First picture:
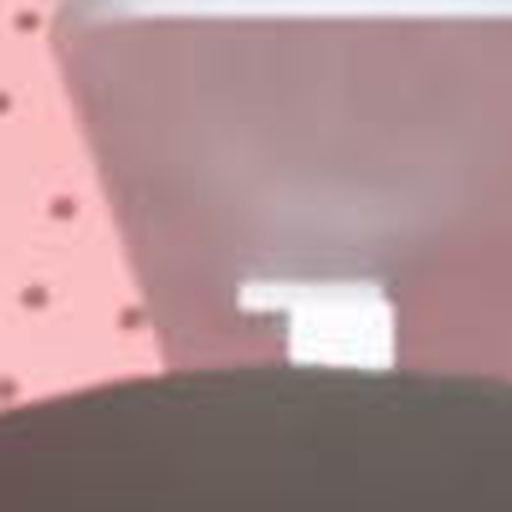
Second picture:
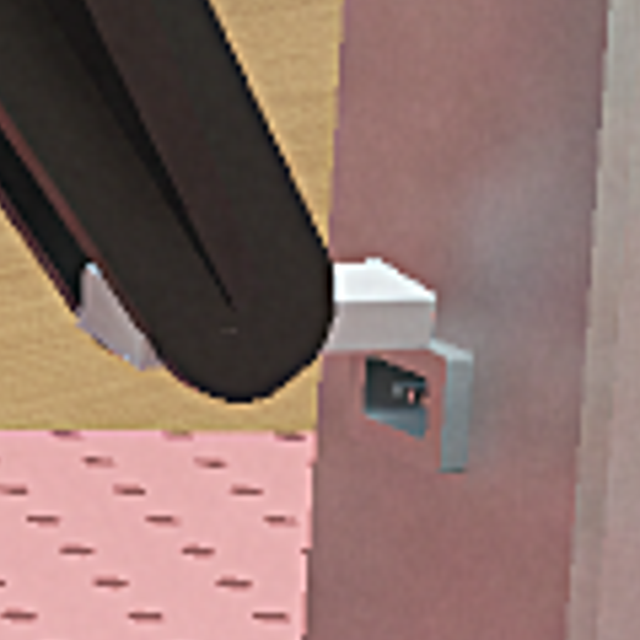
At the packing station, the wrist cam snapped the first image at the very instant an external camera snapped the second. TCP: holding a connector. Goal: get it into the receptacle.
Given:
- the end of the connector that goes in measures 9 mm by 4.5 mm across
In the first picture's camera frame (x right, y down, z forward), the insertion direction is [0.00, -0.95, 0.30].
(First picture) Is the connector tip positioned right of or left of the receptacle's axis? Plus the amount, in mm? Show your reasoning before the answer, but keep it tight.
Tip at [339, 308], receptacle at [312, 327]
Gap along the axis ≈ 1.3 mm
Pushed straight in, it lands at [339, 295]
Its miss has a component of 26.8 px right
Scale that way ≈ 10.55 px/mm
Offset = 26.8 / 10.55 = 2.5 mm
So: 2.5 mm right
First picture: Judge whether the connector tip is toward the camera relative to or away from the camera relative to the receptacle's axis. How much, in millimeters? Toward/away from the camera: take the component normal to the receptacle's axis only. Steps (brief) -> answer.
The first picture: tip at [339, 308], receptacle at [312, 327]
The second picture: tip at [406, 304], receptacle at [395, 396]
Let g be the gap along the axis, d the offset away from the first picture's camera, and s the offset to the right in the first picture
s ≈ 2.5 mm
In the first picture it looks -1.7 mm out along the axis: 0.94 g + 0.35 d = -1.7
In the second picture it looks -7.3 mm across the axis (down is positive): 0.96 d + 0.27 s = -7.3
Solving: g = 1.3 mm, d = -8.3 mm
So: 8.3 mm toward
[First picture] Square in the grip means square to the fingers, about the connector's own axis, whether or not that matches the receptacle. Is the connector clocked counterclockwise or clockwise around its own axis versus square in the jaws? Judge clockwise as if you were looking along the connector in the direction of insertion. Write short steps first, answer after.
Across its tip, its midline runs from [290, 306] to [388, 310]
Square in the fingers, that would run from [290, 308] to [388, 308]
So it's rolled about 7° clockwise
So: clockwise
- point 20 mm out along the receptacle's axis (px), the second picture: [179, 407]
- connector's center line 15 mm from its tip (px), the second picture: [243, 311]
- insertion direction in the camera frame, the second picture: [0.92, 0.00, 0.39]
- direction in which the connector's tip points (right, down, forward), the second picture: [0.92, 0.00, 0.39]
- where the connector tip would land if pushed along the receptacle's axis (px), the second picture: [420, 304]
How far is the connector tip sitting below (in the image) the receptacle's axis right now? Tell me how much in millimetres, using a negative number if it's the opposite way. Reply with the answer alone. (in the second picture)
-7.3
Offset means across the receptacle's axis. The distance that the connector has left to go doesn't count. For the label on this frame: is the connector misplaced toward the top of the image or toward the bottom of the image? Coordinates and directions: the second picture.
Top
